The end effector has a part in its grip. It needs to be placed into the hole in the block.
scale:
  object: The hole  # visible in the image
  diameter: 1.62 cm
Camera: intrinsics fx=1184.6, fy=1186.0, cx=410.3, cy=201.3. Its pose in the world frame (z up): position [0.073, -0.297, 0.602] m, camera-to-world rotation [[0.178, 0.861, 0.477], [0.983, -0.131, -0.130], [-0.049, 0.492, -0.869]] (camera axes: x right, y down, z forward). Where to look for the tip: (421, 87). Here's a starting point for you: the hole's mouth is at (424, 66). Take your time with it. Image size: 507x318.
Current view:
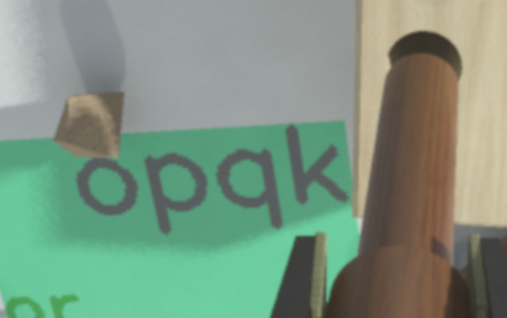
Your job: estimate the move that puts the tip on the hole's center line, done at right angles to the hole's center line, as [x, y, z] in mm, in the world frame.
[0.0, 0.1, 0.0]

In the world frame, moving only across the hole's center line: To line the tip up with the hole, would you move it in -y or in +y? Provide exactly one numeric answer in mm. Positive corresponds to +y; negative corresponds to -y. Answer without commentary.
0.1

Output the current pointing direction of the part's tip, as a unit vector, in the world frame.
[-0.04, 0.01, -1.00]

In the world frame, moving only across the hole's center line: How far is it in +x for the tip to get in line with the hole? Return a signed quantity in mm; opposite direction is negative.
0.0

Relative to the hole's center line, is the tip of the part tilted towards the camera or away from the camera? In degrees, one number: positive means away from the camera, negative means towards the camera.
-2

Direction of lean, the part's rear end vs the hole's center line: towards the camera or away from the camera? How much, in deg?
2 deg away
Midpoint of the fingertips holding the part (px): (396, 280)
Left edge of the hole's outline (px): (385, 62)
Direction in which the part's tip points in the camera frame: [0.05, -0.53, 0.85]
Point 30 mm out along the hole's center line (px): (417, 129)
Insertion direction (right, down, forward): [0.05, -0.49, 0.87]
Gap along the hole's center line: 10.9 mm
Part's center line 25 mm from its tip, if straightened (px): (415, 143)
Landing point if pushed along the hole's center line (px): (423, 66)
